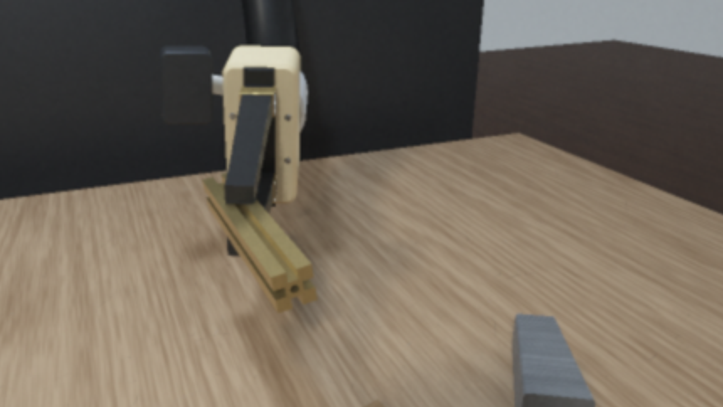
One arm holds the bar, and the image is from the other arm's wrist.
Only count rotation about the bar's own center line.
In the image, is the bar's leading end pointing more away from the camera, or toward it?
toward

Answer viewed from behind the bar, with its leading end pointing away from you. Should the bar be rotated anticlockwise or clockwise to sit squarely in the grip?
anticlockwise

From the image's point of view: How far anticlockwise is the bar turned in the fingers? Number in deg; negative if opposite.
+8.0
